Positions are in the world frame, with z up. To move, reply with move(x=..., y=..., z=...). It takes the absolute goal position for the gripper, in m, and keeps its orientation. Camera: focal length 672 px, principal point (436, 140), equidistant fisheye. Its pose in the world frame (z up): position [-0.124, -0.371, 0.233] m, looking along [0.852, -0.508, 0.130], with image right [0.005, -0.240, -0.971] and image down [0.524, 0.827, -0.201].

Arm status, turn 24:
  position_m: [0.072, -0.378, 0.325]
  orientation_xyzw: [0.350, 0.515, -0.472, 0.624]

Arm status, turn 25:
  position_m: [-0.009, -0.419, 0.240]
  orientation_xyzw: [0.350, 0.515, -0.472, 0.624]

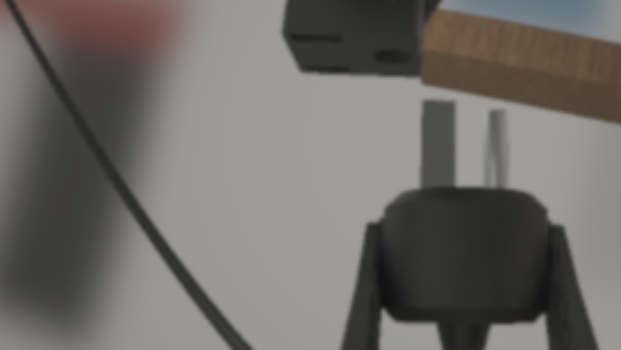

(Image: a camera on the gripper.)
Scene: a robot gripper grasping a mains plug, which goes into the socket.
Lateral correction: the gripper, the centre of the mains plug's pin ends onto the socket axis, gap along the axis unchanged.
move(x=-0.033, y=-0.408, z=0.256)
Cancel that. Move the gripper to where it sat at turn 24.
move(x=0.072, y=-0.378, z=0.325)
